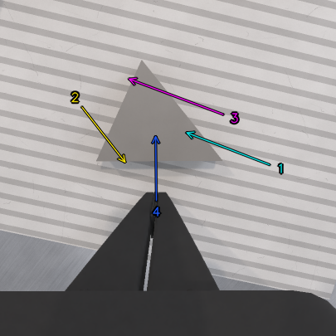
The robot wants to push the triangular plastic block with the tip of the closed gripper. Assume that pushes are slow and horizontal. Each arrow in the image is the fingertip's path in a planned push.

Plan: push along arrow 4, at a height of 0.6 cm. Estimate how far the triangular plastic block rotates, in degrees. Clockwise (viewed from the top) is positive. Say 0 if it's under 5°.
0
